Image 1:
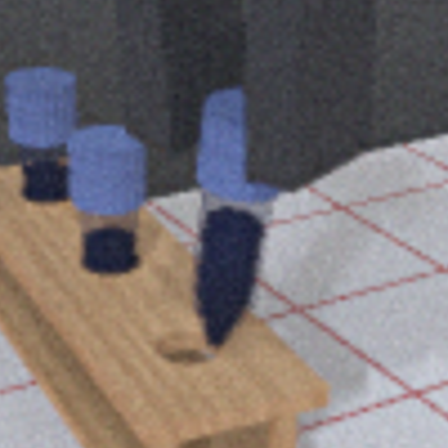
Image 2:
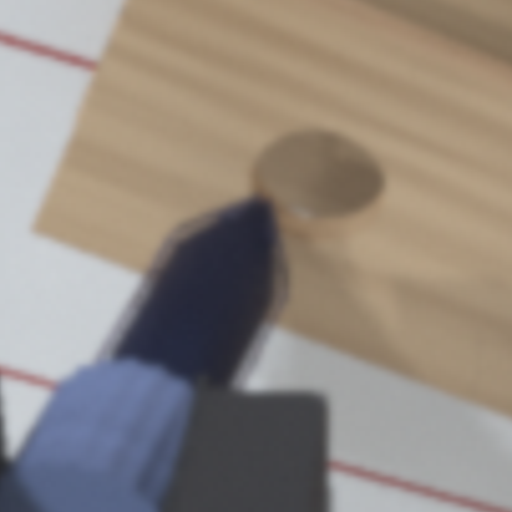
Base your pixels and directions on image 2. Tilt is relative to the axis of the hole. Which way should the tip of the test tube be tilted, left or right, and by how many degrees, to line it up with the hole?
Left, 9 degrees
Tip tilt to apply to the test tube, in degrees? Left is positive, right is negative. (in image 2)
+9°
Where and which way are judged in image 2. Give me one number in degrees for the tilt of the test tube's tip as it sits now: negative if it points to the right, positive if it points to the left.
-9°
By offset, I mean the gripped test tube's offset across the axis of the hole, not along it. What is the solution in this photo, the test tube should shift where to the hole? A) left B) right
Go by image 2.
B
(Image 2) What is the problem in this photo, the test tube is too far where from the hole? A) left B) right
A
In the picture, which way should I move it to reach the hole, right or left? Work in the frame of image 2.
right
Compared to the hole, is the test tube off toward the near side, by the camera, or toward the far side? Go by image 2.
Toward the far side, 2.3 mm.
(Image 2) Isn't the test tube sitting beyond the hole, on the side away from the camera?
Yes
